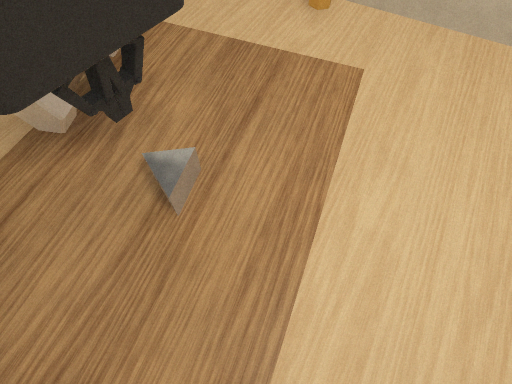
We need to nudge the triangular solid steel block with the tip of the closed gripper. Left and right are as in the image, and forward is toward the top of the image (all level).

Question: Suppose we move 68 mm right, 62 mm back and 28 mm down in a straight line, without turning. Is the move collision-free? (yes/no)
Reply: yes
